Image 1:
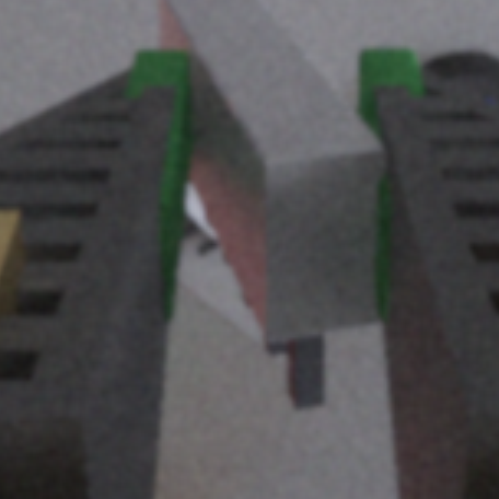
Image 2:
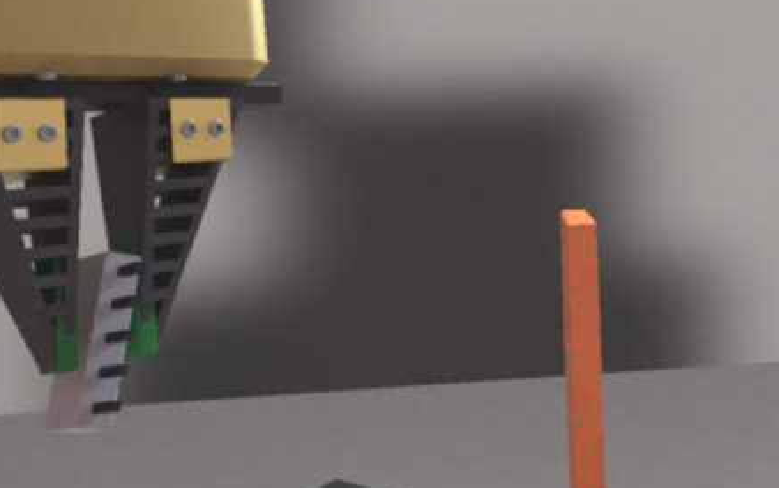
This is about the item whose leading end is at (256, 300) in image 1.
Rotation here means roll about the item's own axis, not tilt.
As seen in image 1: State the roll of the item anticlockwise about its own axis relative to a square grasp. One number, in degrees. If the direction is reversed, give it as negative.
15.3

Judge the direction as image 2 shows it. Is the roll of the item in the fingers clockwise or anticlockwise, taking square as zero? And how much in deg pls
15.3 degrees clockwise

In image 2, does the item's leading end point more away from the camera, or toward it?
toward

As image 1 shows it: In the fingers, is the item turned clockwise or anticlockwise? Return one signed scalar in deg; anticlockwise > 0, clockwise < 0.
15.3

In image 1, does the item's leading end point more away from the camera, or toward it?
away
